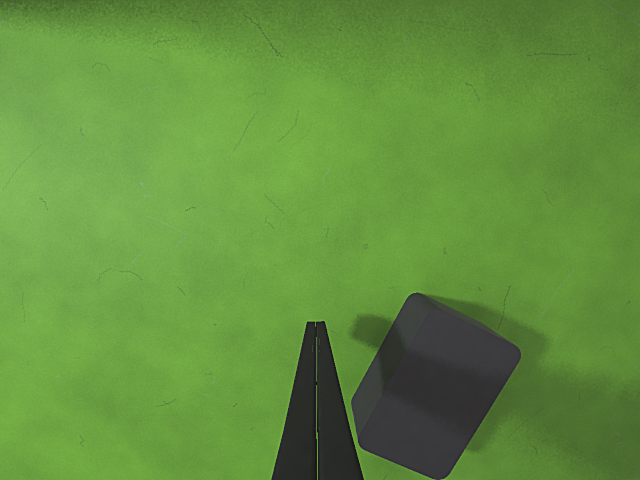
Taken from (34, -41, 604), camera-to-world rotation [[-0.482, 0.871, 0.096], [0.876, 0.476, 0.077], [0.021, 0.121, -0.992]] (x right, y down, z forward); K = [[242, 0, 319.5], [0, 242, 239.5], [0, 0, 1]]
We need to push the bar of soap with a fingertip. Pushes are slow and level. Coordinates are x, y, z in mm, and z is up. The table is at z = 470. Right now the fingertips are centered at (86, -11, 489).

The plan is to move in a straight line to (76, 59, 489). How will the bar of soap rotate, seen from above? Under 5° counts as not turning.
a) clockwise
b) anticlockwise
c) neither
a
